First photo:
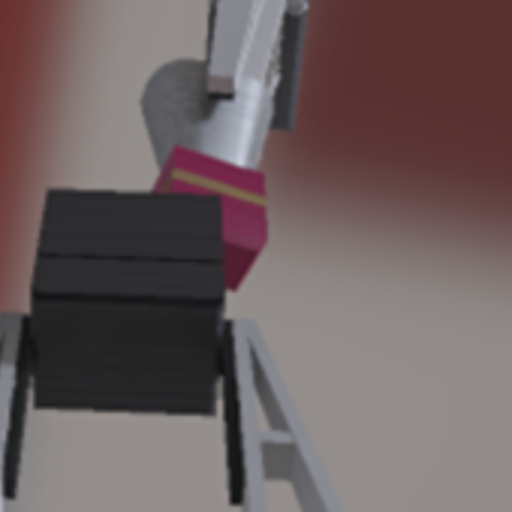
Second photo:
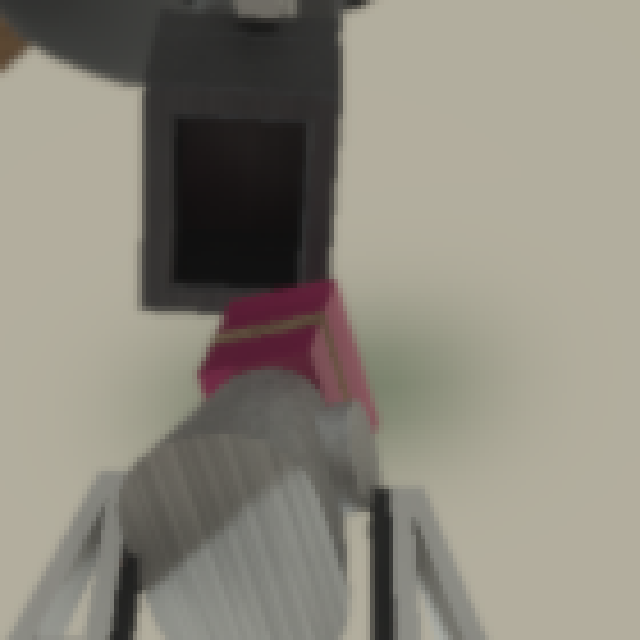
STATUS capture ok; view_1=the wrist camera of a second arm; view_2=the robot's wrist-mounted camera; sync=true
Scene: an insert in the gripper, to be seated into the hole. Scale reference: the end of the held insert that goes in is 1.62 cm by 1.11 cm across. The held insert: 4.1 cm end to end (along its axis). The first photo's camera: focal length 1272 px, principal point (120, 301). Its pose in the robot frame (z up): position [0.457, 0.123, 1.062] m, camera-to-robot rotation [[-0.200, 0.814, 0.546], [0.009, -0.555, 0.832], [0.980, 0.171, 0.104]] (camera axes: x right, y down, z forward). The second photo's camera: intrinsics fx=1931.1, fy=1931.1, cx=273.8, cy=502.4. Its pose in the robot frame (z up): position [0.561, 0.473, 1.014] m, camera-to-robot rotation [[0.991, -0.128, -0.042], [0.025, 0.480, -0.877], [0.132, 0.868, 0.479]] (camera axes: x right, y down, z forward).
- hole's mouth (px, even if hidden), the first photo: (132, 247)
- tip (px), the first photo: (207, 260)
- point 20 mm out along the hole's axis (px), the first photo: (136, 178)
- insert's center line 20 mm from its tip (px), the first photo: (206, 179)
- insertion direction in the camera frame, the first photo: [-0.04, 0.59, -0.81]
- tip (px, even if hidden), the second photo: (308, 352)
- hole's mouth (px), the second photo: (238, 207)
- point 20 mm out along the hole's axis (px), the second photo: (230, 286)
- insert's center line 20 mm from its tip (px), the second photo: (275, 444)
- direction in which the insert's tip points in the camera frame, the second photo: [0.17, -0.50, 0.85]
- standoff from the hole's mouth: 9 mm
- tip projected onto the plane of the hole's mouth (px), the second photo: (309, 314)
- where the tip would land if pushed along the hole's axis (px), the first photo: (207, 294)
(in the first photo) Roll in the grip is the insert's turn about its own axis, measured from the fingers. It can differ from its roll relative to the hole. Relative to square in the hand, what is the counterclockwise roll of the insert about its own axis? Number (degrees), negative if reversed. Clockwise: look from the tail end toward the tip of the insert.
+19
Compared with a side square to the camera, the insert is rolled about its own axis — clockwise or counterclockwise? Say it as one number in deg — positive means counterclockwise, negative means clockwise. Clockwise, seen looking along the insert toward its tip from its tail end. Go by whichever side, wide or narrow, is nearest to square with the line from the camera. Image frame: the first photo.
+23
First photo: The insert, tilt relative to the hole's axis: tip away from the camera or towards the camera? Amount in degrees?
9° away
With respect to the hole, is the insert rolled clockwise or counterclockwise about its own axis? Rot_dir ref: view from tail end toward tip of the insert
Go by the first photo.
counterclockwise
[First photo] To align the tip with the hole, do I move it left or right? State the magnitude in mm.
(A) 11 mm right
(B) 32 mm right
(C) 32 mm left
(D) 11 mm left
D
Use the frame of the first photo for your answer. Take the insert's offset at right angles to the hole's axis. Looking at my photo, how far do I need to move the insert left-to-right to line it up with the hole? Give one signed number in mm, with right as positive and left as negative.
-11 mm
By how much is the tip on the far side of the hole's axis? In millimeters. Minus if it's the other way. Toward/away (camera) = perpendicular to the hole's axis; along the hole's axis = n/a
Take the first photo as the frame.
+8
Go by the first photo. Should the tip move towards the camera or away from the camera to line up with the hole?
towards
